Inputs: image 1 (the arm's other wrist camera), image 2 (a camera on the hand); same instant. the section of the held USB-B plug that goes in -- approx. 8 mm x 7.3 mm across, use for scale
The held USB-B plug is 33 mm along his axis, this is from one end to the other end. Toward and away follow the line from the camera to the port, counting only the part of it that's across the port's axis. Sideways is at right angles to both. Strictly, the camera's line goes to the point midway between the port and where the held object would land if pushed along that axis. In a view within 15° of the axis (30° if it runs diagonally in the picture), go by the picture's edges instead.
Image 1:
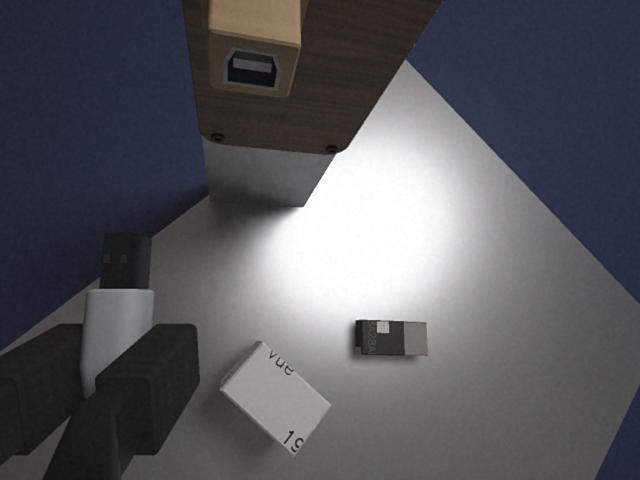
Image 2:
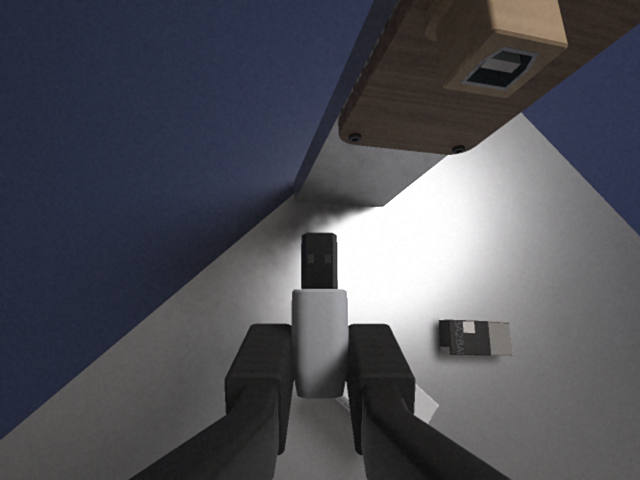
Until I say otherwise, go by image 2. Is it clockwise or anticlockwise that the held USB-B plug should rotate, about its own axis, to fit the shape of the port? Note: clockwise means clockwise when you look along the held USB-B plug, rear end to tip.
Clockwise
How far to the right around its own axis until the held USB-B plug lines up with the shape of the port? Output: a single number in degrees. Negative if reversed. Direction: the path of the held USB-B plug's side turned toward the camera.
+14
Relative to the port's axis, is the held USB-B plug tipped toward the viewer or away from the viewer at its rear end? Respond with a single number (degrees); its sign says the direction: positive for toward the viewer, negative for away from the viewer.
-5
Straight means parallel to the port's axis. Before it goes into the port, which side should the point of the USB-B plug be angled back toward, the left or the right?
It should be angled back toward the left.
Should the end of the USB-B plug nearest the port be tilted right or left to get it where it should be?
left
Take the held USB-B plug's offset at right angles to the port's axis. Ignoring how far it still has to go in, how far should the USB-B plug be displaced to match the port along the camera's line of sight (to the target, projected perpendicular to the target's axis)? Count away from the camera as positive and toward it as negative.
-16 mm
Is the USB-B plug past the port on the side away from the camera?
Yes
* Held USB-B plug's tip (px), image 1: (126, 235)
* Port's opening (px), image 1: (252, 69)
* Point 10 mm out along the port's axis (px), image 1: (251, 121)
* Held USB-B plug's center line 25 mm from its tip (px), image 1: (116, 352)
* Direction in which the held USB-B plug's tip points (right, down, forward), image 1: [0.00, -0.99, 0.16]
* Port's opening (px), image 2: (501, 69)
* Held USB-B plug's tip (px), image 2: (319, 235)
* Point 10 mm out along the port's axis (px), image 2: (510, 121)
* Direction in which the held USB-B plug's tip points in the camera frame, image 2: [0.00, -0.99, 0.16]
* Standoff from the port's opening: 22 mm
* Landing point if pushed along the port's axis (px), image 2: (317, 144)
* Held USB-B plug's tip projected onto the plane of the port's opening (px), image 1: (136, 144)
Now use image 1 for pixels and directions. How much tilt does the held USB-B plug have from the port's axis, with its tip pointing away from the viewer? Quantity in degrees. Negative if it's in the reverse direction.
-5
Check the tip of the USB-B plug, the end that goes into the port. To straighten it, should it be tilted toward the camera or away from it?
Away from it
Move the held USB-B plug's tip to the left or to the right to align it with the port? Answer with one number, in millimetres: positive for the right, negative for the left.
+20
